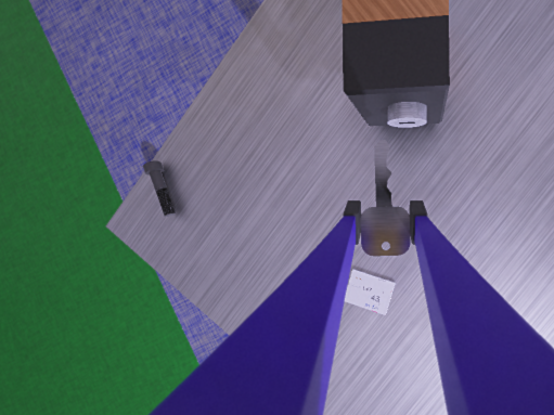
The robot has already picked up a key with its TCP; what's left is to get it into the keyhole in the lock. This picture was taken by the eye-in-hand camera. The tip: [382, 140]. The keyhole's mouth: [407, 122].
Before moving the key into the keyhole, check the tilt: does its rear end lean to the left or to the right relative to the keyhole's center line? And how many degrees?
right, 1°
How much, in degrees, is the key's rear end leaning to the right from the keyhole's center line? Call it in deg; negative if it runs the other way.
+1
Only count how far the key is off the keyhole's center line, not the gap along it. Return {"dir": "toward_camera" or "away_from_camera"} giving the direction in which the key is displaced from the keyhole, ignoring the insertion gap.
{"dir": "toward_camera"}
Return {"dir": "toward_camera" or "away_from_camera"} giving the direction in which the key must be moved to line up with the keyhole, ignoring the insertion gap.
{"dir": "away_from_camera"}
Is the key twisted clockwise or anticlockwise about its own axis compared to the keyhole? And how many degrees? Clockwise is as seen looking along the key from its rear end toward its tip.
Hard to tell from this view: probably between 27° clockwise and 3° anticlockwise. A closer look or another angle would help.
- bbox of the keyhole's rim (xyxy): [398, 121, 415, 123]
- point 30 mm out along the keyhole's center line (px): [407, 177]
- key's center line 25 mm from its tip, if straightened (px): [383, 192]
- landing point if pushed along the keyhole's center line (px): [382, 110]
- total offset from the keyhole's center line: 27.2 mm
